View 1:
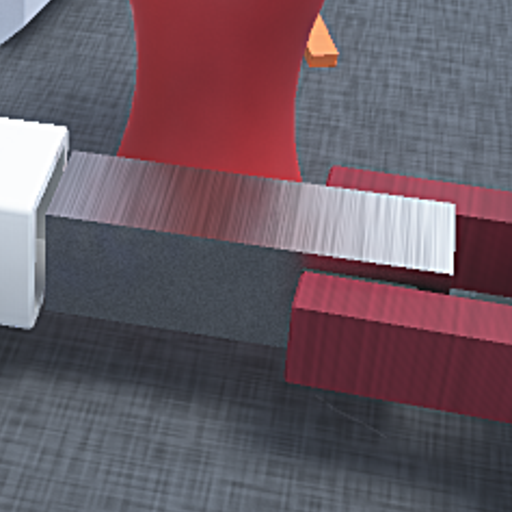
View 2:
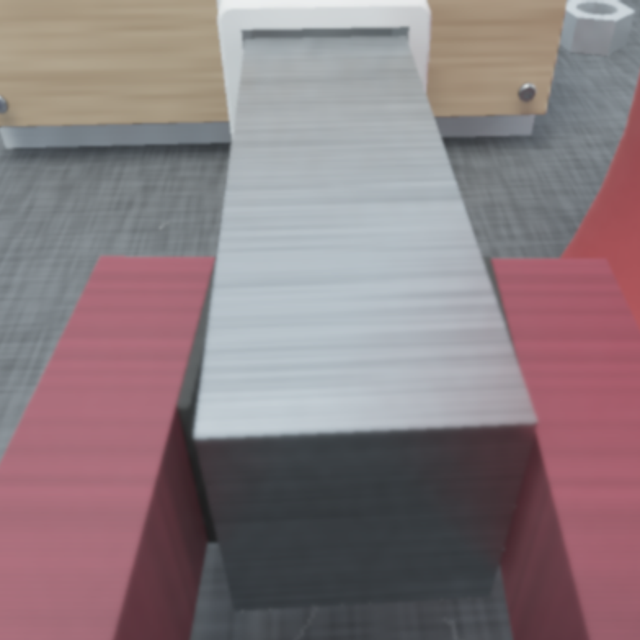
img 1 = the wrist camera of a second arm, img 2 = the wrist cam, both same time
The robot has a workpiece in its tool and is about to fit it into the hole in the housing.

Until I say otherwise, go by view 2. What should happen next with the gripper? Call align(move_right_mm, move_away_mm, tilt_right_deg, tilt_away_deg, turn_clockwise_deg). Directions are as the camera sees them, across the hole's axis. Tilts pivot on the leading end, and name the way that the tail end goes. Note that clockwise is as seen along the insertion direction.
align(0.1, -0.1, 0, 0, 0)
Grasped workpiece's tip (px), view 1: (59, 229)
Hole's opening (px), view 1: (49, 227)
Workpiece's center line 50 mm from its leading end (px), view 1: (311, 267)
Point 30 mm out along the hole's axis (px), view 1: (199, 250)
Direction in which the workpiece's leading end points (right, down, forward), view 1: [-0.98, -0.15, 0.15]
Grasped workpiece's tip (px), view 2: (327, 117)
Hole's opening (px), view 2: (327, 111)
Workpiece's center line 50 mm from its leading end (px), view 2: (346, 325)
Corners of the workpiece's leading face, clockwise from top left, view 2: (244, 39), (406, 36), (398, 184), (259, 187)
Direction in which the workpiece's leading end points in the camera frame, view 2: [-0.07, -0.70, 0.71]
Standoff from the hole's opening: 1.9 mm
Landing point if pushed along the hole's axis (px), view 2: (327, 111)
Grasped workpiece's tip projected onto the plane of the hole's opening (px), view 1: (49, 228)
